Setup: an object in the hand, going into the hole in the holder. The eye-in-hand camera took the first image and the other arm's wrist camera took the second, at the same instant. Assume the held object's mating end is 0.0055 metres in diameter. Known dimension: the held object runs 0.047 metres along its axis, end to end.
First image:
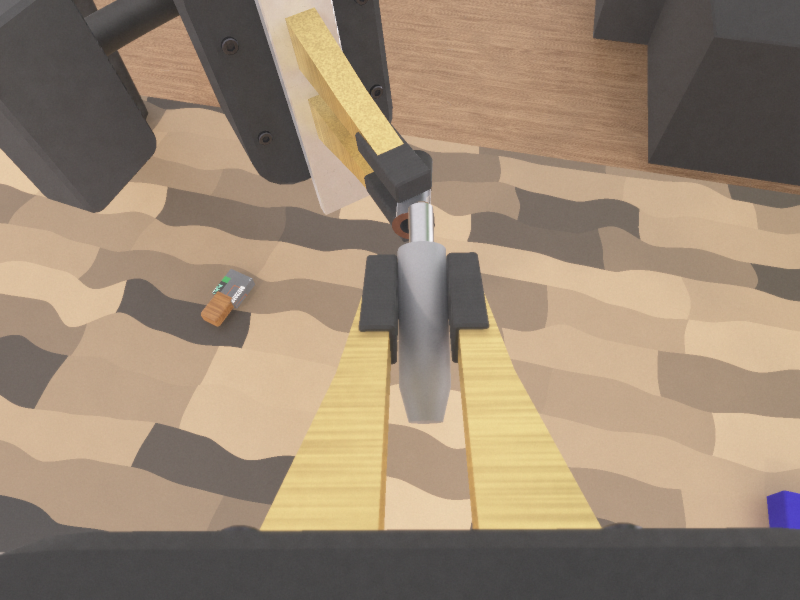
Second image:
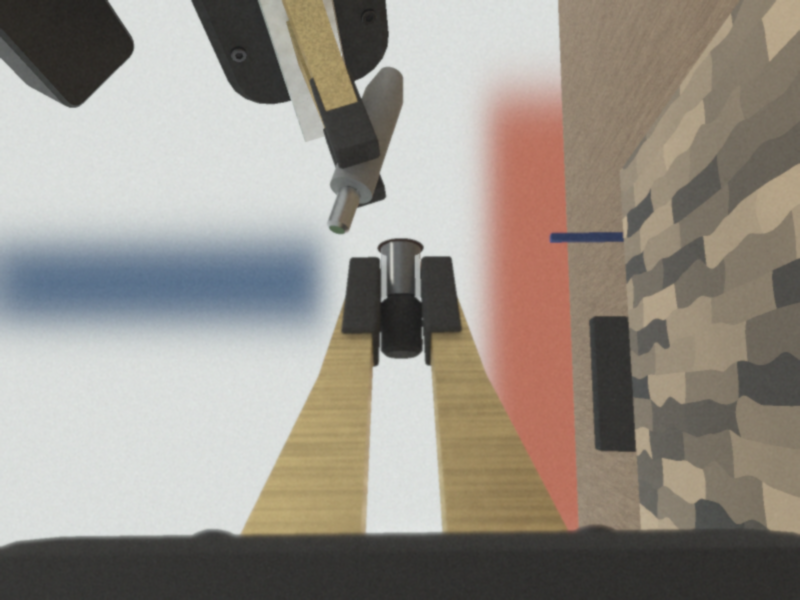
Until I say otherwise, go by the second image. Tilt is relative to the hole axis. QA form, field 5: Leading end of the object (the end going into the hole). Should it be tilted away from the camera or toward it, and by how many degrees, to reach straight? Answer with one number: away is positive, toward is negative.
2°

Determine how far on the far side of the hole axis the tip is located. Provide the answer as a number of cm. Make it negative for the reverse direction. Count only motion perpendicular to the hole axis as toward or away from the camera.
0.44

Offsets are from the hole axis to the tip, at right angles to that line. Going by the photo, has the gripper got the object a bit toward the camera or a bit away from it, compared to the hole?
A bit away from the camera, 4.4 mm.

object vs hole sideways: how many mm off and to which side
14.3 mm, left

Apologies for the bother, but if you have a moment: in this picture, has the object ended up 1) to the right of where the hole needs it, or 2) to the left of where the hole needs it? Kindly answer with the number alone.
2

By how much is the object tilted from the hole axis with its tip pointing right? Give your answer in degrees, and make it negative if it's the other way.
-16

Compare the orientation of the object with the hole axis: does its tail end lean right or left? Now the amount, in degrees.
16° right
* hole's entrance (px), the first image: [412, 226]
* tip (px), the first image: [420, 205]
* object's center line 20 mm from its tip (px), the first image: [422, 290]
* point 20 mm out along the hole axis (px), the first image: [407, 292]
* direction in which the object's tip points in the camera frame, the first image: [-0.01, -0.95, 0.31]
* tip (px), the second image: [336, 230]
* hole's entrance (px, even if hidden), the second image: [400, 248]
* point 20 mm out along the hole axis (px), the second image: [399, 169]
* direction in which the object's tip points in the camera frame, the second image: [-0.26, 0.89, -0.37]
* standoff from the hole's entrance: 0.64 cm
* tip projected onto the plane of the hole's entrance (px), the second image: [336, 255]
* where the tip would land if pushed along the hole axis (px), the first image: [422, 184]
